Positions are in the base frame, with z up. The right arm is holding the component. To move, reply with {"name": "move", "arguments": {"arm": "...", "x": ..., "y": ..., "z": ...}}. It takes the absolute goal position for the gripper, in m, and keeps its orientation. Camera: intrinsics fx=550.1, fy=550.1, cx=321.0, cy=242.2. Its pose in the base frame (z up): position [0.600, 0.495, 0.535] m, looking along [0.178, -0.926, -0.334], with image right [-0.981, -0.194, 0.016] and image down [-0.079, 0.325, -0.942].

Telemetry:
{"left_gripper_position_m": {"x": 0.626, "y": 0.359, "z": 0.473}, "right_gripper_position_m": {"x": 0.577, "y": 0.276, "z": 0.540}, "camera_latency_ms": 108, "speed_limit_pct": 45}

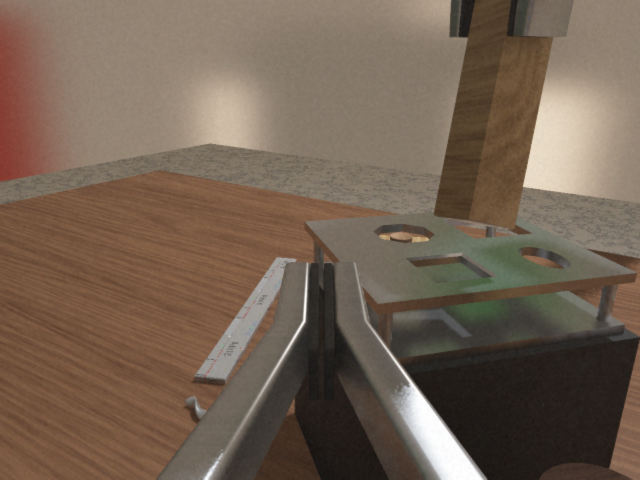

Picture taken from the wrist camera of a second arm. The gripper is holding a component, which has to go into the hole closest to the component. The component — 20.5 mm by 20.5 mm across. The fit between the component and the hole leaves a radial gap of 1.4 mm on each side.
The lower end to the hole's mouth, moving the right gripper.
{"name": "move", "arguments": {"arm": "right", "x": 0.583, "y": 0.275, "z": 0.522}}
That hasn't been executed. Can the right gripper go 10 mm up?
{"name": "move", "arguments": {"arm": "right", "x": 0.577, "y": 0.276, "z": 0.550}}
